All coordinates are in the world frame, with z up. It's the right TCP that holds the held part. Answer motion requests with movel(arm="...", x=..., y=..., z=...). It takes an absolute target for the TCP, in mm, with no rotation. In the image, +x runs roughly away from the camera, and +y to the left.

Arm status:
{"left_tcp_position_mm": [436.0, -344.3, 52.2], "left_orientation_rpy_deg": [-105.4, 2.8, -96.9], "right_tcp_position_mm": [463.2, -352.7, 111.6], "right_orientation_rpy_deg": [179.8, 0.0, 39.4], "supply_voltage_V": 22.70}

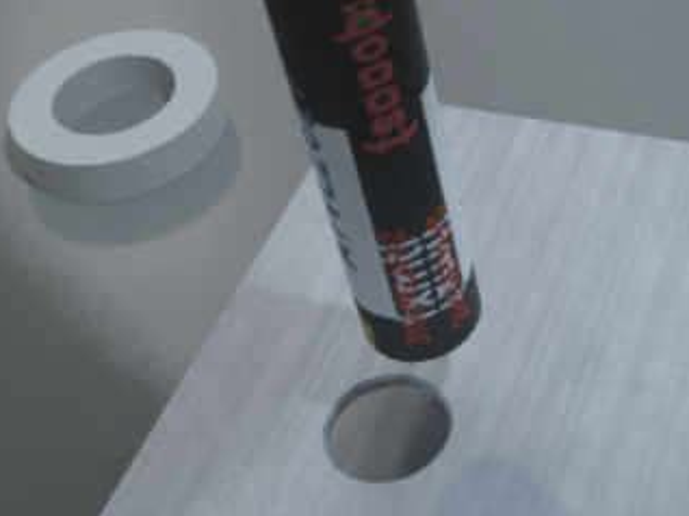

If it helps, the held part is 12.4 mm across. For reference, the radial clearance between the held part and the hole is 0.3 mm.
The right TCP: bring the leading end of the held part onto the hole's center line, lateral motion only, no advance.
movel(arm="right", x=458.8, y=-347.5, z=111.6)
